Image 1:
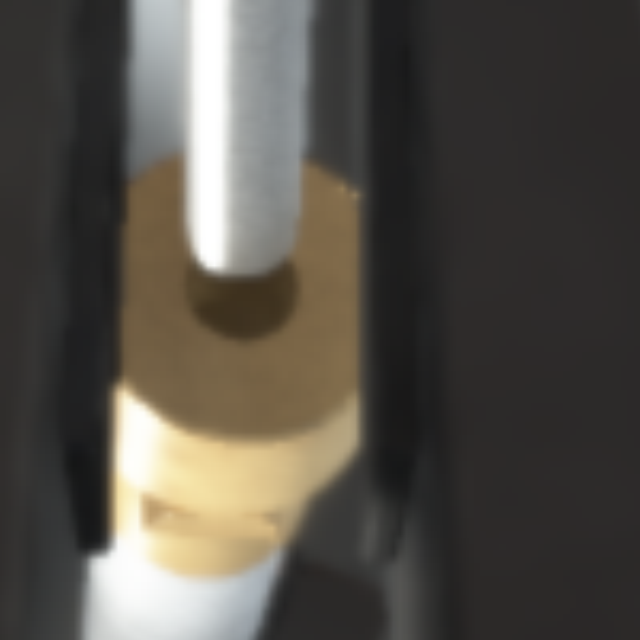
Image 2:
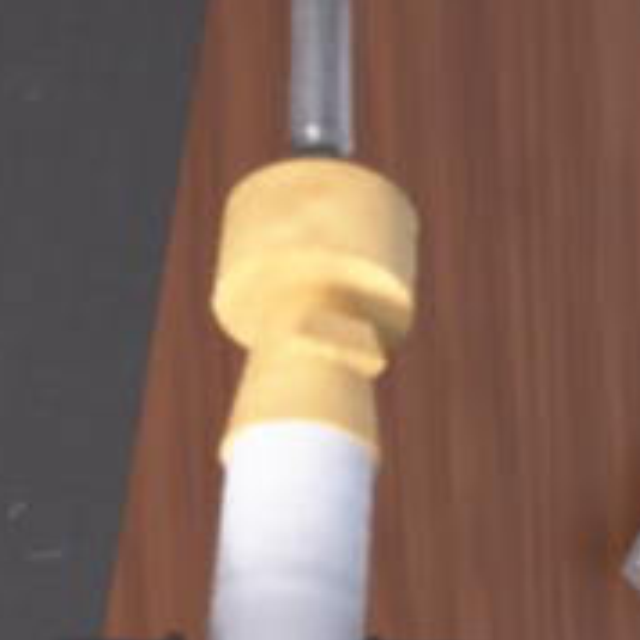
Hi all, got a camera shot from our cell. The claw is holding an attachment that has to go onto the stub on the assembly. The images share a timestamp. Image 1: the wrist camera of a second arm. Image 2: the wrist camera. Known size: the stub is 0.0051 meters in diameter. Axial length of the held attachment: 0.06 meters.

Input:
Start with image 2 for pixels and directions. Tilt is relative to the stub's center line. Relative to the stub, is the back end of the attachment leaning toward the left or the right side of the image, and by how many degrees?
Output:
Toward the left side, 4 degrees

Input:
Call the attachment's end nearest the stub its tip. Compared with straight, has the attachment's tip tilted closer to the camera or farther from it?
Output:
Farther from the camera.

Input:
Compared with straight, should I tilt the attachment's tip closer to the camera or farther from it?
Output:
Closer to the camera.
